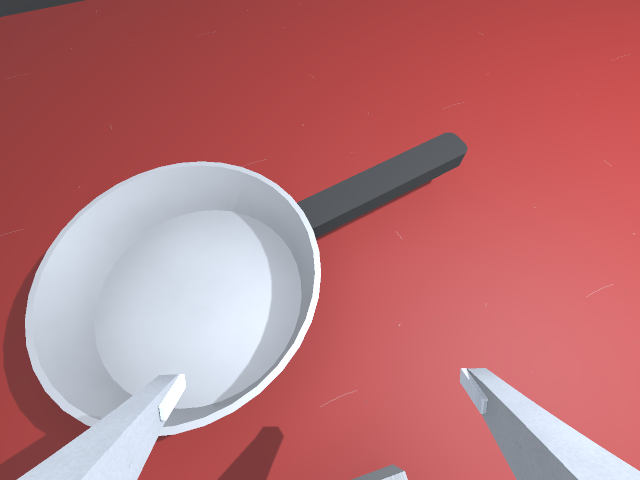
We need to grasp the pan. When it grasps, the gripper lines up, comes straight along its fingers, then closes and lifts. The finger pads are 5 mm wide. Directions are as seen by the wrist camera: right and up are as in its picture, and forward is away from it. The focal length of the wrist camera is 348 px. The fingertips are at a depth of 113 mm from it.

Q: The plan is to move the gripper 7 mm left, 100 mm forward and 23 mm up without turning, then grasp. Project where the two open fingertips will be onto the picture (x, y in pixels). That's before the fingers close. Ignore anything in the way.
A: [237, 276] and [382, 273]

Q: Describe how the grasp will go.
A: It swings in the fingers, since they grip too far from its center of mass.
